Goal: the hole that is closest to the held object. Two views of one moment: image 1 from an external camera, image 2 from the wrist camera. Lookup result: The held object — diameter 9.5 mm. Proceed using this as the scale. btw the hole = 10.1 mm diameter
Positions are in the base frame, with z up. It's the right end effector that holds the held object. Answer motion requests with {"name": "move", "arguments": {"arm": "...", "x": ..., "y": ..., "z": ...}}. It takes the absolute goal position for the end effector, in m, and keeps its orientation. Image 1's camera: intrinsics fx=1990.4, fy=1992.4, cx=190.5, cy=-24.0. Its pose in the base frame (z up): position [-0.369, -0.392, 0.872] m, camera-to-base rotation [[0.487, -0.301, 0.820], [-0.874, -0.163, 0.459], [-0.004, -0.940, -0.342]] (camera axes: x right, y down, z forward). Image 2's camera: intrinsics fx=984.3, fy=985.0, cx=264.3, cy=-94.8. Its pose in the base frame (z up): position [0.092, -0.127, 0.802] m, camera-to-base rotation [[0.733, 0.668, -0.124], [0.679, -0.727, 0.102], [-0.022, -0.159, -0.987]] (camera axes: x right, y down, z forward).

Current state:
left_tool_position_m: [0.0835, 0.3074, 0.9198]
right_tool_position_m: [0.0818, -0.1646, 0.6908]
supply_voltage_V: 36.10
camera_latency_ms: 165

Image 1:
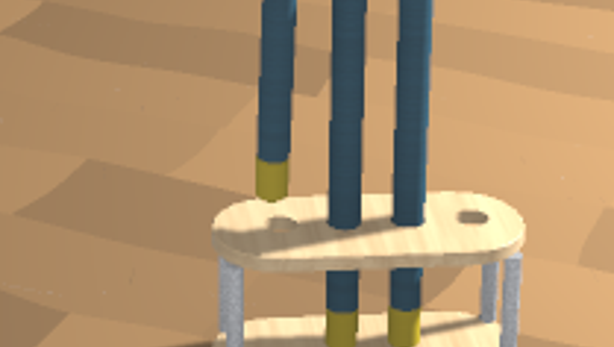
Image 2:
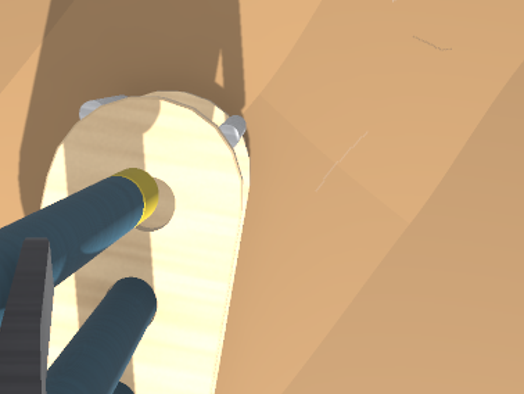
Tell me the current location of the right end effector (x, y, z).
[0.0818, -0.1646, 0.6908]
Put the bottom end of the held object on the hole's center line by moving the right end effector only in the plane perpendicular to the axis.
{"name": "move", "arguments": {"arm": "right", "x": 0.0849, "y": -0.1659, "z": 0.6908}}
